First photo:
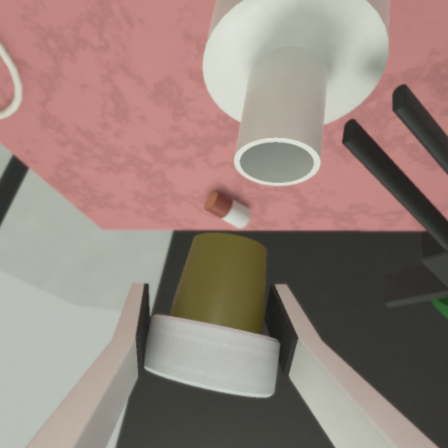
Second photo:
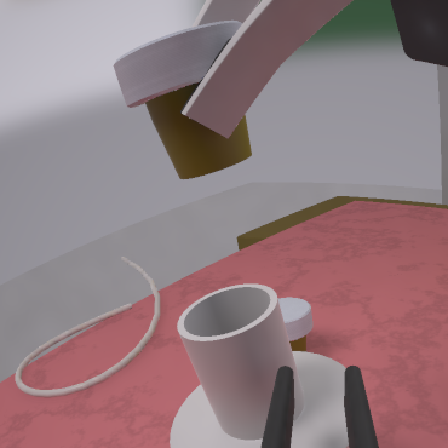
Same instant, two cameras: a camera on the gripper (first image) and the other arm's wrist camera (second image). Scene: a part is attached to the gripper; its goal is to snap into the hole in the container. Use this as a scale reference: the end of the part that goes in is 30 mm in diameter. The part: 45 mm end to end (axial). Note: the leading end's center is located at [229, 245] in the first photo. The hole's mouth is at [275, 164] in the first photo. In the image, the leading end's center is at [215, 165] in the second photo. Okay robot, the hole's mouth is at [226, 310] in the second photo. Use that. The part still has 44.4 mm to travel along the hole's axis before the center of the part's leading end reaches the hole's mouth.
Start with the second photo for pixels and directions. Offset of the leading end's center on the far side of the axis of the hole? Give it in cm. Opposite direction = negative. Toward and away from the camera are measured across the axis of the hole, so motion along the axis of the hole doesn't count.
1.8
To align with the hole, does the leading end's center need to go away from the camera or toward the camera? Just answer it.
toward
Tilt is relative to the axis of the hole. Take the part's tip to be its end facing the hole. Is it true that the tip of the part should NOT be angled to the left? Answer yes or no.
no
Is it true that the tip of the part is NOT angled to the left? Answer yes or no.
yes
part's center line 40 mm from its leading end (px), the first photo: [208, 364]
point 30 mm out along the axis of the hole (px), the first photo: [266, 229]
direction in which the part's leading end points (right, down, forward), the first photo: [0.20, -0.95, 0.23]
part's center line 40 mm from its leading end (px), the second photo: [180, 53]
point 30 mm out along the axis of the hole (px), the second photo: [199, 228]
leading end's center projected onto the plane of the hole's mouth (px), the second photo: [248, 279]
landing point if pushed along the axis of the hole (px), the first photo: [247, 137]
